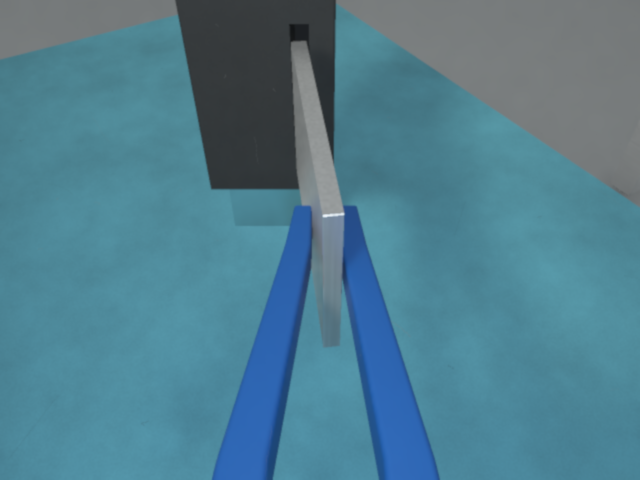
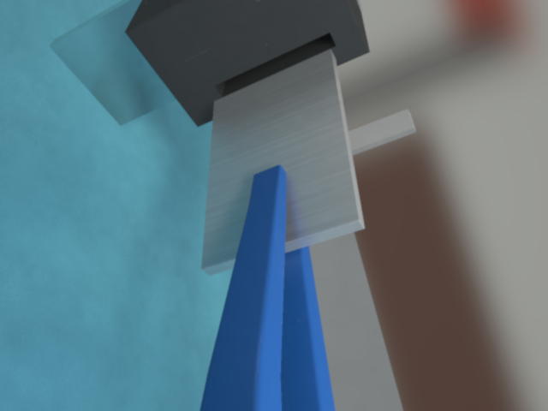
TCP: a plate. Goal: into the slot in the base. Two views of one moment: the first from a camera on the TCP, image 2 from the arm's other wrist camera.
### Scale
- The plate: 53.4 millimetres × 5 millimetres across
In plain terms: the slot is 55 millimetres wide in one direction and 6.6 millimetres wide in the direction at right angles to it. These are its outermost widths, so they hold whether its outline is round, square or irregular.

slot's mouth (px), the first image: (301, 95)
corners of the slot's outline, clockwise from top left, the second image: (214, 86), (329, 32), (336, 46), (222, 97)
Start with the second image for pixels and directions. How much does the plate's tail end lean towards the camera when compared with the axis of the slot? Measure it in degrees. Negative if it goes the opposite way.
-6
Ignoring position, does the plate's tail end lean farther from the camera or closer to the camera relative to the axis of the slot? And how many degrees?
farther, 6 degrees
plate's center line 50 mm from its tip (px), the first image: (317, 205)
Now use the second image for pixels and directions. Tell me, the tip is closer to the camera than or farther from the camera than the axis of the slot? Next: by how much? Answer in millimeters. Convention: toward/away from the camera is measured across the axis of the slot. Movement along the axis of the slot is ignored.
0 mm
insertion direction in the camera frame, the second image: [0.03, -0.71, 0.71]
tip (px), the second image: (272, 80)
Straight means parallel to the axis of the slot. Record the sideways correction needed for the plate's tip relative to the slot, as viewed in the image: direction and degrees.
Right, 4°
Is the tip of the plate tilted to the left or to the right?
The tip is tilted to the left.
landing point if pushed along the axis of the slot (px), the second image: (273, 66)
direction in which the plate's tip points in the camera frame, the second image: [-0.03, -0.78, 0.62]
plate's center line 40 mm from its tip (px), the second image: (275, 150)
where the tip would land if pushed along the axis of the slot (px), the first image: (301, 94)
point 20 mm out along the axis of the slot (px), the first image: (299, 126)
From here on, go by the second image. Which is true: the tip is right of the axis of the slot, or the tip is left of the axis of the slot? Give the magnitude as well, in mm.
0 mm
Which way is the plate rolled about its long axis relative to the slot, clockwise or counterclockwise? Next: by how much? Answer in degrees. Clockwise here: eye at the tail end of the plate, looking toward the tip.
0 degrees
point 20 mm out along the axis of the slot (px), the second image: (271, 92)
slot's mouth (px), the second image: (273, 66)
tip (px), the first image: (300, 111)
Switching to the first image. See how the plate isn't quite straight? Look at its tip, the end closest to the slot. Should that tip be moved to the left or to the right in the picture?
Right
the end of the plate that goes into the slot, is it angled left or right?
left
